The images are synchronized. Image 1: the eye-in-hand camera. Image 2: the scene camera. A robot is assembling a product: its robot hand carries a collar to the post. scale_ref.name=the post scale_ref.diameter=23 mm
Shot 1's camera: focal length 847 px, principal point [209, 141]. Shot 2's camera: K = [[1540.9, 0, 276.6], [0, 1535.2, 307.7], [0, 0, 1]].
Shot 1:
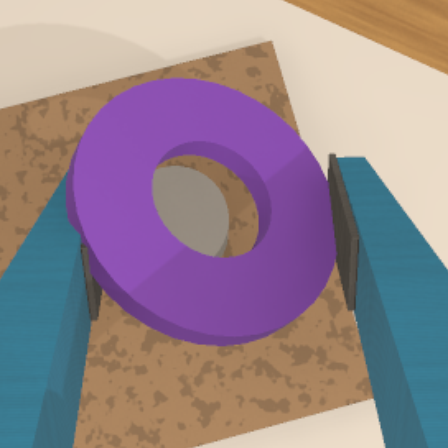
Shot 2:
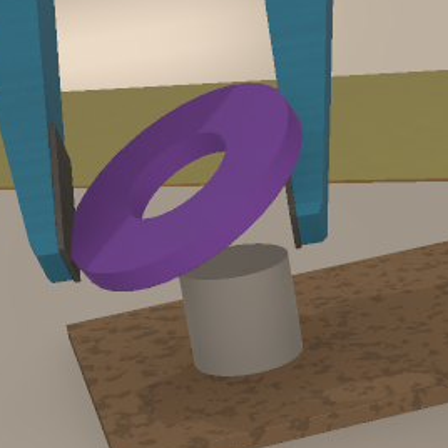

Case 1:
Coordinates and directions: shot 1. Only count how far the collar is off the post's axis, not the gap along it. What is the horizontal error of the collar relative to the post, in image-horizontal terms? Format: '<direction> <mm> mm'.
right 6 mm

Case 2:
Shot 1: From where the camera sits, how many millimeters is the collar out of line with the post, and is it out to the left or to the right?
6 mm, to the right

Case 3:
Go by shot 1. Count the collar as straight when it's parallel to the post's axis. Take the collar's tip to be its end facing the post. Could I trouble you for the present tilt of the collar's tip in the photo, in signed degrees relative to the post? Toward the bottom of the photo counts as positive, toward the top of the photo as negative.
+17.3°

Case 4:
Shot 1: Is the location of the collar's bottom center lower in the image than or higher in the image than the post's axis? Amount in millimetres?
0 mm

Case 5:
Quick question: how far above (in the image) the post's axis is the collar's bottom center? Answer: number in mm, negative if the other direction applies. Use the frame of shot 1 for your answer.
0

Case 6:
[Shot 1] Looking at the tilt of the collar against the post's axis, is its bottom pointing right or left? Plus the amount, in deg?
Left, 23.7°
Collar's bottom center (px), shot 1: [201, 210]
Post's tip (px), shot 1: [174, 219]
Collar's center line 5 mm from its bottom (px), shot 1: [211, 198]
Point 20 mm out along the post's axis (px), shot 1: [168, 203]
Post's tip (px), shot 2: [232, 261]
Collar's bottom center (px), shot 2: [190, 194]
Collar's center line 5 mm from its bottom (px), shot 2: [176, 177]
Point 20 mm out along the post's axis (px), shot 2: [216, 167]
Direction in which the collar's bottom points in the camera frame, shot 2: [0.53, 0.66, 0.53]
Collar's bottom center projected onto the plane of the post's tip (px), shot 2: [203, 264]
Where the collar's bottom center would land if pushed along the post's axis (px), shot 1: [203, 221]

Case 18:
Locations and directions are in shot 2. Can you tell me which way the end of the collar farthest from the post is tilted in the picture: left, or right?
Left
